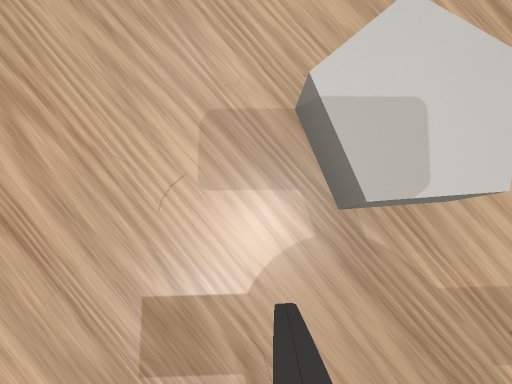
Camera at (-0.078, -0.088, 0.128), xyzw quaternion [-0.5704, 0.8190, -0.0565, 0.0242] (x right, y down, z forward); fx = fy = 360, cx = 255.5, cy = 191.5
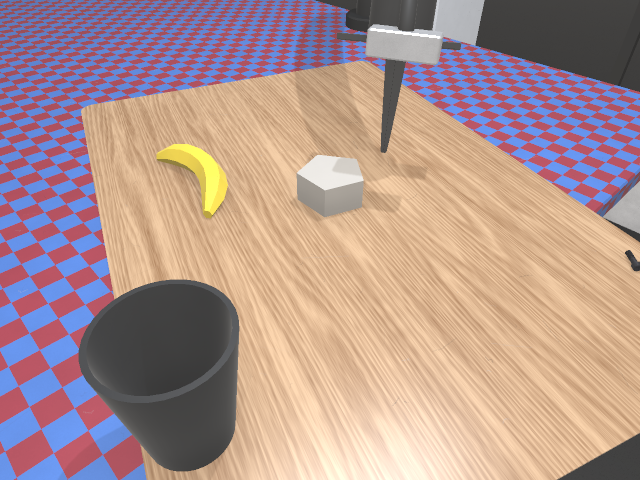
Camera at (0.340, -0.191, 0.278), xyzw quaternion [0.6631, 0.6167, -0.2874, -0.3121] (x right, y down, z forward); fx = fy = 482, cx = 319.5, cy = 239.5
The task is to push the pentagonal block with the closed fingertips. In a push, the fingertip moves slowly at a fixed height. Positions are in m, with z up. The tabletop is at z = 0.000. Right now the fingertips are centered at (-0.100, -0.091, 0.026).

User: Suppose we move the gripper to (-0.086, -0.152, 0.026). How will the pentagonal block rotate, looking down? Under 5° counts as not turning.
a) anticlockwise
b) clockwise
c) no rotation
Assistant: a

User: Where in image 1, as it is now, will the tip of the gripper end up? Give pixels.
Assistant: (463, 186)

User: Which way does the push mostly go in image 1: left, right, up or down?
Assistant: right

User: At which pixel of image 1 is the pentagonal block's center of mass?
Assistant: (402, 117)
